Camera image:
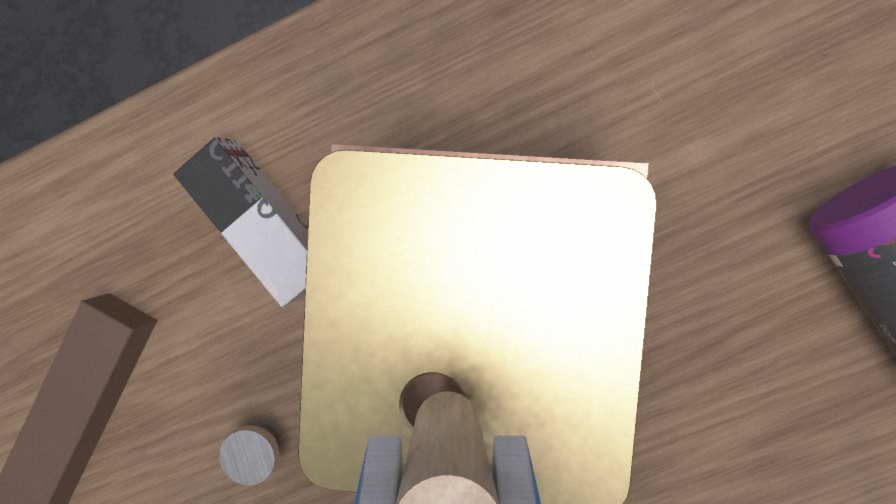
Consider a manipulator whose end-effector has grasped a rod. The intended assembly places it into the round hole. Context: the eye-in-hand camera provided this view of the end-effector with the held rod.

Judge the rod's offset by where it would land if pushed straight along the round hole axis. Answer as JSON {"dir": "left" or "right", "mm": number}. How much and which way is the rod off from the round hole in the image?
{"dir": "right", "mm": 6.1}

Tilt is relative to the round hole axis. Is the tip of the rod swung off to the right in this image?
No.

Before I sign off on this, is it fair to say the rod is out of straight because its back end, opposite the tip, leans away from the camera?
No

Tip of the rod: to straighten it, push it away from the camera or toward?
Toward

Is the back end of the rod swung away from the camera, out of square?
No
